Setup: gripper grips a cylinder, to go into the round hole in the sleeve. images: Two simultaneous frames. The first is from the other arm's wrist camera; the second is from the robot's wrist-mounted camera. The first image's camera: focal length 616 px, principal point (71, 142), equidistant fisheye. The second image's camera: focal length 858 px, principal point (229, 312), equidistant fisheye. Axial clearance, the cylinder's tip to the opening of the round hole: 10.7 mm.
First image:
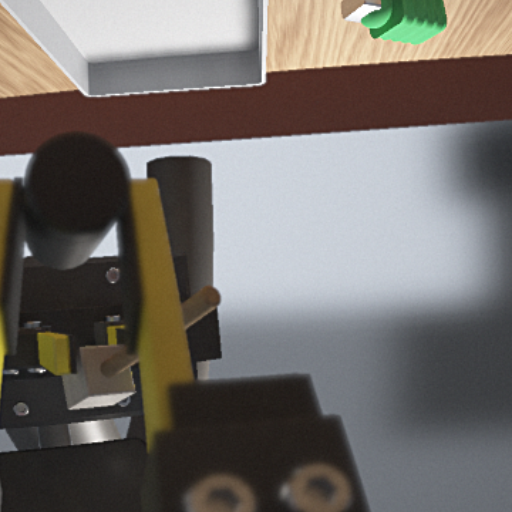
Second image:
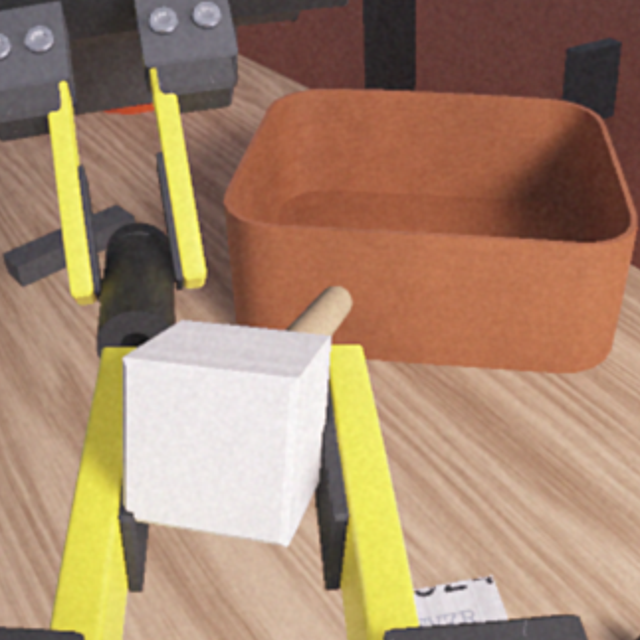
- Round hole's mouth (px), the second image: (136, 346)
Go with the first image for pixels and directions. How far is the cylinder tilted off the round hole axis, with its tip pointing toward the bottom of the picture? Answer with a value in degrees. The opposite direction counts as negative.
-19
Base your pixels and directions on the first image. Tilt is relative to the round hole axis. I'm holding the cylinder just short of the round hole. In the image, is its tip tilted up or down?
Up
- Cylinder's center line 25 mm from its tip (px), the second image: (300, 343)
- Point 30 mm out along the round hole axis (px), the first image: (53, 256)
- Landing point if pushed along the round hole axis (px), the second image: (322, 266)
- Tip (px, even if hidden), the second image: (335, 301)
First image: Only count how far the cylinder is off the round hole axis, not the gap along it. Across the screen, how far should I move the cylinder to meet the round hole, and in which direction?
29.2 mm to the left
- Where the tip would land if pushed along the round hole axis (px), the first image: (231, 289)
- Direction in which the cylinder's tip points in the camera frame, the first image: [0.38, -0.59, -0.71]
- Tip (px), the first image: (213, 294)
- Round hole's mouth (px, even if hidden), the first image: (61, 232)
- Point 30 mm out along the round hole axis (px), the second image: (134, 474)
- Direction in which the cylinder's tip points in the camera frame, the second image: [0.27, -0.20, 0.94]
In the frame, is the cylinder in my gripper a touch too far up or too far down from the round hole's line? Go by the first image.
down
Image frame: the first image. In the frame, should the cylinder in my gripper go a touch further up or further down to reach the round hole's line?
up
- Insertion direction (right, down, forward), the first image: [0.07, -0.32, -0.95]
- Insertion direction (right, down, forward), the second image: [-0.08, -0.50, 0.86]
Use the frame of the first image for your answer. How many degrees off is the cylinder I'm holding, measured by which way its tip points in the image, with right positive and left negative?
19°
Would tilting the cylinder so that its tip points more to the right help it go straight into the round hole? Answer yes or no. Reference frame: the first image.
no
